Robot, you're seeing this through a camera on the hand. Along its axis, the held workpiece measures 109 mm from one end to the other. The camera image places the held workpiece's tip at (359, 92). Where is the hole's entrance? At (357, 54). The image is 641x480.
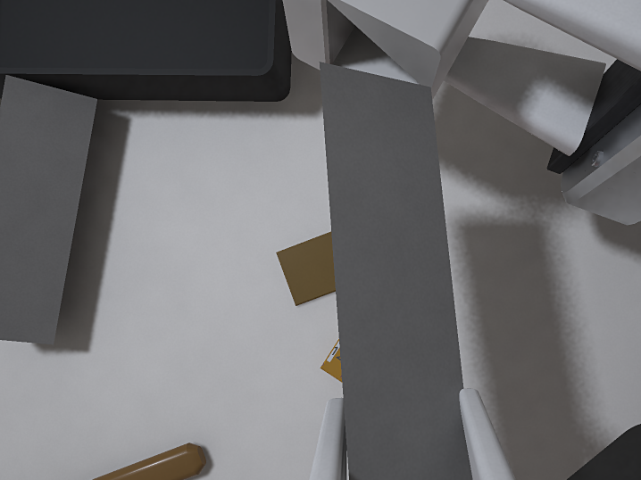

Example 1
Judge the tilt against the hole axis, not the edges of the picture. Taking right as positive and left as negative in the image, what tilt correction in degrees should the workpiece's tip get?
32°

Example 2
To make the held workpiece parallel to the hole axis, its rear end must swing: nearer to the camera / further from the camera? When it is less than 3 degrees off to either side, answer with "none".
Further

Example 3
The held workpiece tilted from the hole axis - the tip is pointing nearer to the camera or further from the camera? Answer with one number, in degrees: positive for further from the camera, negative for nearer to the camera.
10

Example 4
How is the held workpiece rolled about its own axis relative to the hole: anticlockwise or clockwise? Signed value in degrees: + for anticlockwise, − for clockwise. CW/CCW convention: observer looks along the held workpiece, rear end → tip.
1

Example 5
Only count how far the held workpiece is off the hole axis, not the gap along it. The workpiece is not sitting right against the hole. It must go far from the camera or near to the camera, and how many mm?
Far from the camera, by 3.9 mm.

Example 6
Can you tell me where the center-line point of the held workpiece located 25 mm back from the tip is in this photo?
(366, 178)

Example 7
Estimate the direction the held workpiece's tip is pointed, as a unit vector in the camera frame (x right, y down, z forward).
[-0.08, -0.98, 0.18]

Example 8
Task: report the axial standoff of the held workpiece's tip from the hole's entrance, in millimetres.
11.0
